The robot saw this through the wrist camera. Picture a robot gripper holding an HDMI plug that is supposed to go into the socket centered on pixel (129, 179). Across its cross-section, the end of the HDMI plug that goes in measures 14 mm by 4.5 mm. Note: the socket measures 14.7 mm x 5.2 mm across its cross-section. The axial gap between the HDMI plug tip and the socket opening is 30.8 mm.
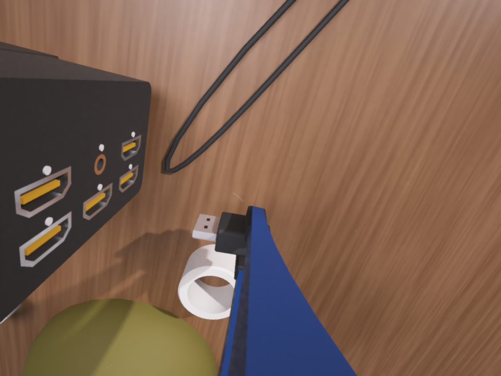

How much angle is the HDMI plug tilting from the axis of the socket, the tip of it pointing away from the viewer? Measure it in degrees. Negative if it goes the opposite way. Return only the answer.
+1

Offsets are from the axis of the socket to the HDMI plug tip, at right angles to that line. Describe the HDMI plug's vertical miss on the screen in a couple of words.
Too far down

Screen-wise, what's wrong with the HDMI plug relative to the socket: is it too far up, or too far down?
It's too far down on the screen.

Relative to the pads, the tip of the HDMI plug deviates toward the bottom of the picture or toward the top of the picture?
Down

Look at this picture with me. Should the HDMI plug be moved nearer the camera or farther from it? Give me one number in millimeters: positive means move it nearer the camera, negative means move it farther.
-5 mm

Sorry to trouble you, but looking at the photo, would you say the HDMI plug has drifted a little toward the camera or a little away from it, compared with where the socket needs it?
toward

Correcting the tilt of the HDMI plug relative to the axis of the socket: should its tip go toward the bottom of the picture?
No

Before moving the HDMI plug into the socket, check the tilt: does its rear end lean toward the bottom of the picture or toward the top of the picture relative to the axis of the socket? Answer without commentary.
Up

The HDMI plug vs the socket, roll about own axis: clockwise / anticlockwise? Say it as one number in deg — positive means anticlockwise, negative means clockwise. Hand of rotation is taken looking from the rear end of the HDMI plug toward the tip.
-2

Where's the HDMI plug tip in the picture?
[195, 226]

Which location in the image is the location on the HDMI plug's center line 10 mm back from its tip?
[220, 230]

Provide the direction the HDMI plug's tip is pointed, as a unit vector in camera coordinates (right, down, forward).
[-0.98, -0.18, -0.06]

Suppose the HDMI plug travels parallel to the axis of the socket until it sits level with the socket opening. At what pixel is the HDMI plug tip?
[115, 209]
